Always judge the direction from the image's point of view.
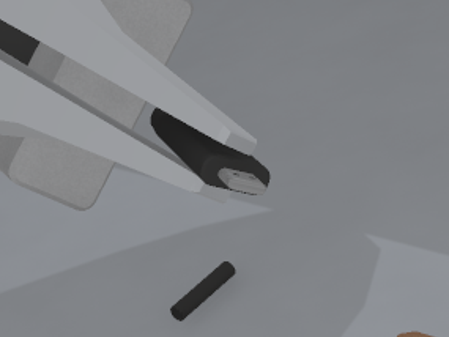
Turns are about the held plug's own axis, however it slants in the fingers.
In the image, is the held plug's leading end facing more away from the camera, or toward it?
toward
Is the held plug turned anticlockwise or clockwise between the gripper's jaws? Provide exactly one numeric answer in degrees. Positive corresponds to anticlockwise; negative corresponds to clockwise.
12
